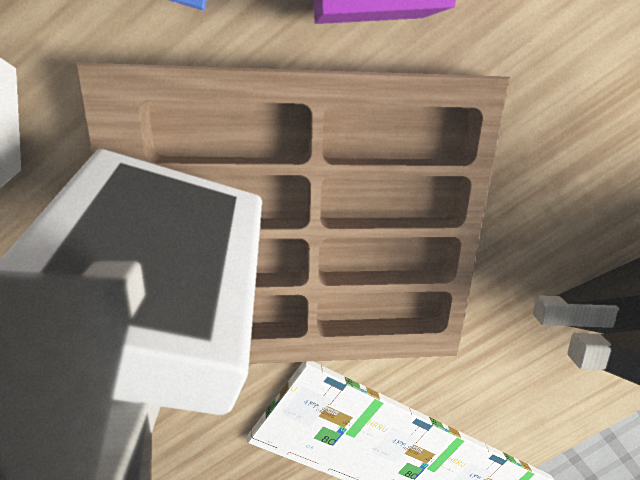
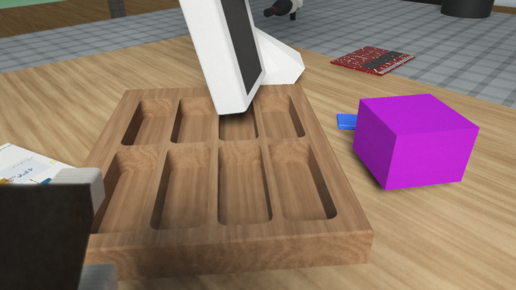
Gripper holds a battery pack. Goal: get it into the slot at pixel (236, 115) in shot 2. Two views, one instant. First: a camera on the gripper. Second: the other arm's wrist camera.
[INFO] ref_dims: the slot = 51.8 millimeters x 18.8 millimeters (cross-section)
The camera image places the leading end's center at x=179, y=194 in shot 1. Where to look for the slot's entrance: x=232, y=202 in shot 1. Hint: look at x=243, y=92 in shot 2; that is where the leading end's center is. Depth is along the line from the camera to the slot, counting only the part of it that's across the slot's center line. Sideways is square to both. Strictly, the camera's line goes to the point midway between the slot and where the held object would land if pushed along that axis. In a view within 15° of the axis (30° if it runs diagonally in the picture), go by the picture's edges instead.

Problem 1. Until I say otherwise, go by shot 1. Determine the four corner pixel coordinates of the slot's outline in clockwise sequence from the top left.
x=146, y=174, x=311, y=175, x=310, y=229, x=153, y=230
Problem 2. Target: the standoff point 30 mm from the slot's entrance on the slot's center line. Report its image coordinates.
x=221, y=236
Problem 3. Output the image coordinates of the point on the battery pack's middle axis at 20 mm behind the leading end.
x=164, y=231
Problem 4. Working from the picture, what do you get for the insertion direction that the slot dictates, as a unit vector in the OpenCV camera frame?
[-0.10, -0.38, 0.92]
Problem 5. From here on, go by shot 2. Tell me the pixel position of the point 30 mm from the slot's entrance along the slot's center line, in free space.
x=234, y=58
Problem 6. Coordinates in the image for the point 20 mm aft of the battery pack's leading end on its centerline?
x=233, y=58
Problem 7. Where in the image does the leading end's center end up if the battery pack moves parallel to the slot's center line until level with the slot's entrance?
x=244, y=102
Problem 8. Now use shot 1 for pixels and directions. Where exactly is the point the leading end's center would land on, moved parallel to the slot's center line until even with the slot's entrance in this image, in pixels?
x=182, y=189
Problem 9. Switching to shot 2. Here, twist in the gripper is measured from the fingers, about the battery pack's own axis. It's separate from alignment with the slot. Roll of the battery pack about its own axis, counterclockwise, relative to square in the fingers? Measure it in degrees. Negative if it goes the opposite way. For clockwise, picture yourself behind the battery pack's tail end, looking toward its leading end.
-19
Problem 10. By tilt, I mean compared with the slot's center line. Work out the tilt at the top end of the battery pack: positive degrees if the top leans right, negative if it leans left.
-14°
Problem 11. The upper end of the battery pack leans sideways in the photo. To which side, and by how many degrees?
Left, 14°
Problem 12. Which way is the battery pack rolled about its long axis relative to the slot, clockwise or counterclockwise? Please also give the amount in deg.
19 degrees clockwise
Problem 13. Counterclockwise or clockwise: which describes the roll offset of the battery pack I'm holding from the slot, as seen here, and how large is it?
Clockwise, 19°.
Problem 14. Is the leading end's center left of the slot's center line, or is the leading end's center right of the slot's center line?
Right
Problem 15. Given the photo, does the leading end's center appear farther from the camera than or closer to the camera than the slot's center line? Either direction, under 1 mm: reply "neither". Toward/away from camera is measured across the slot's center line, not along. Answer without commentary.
Farther
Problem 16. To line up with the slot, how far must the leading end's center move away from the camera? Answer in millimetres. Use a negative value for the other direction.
-15.3
